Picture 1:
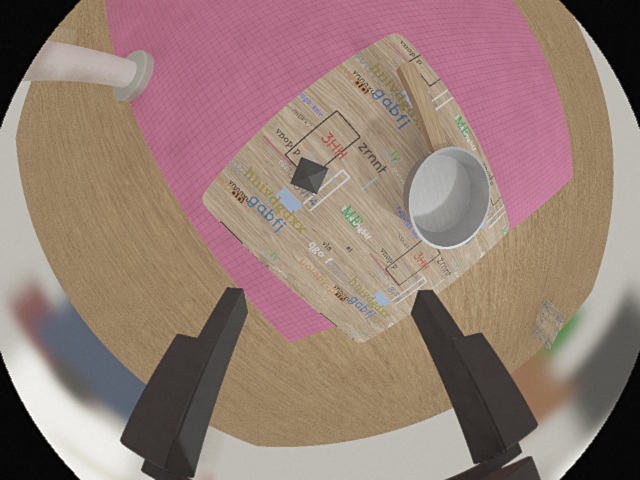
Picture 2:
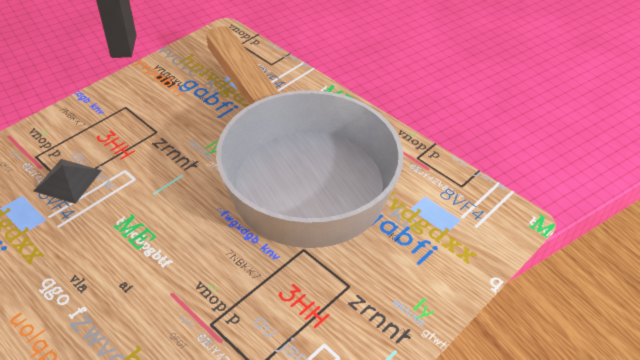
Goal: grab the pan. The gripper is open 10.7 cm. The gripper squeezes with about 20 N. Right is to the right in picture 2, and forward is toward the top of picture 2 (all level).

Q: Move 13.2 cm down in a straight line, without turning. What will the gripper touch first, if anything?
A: Nothing
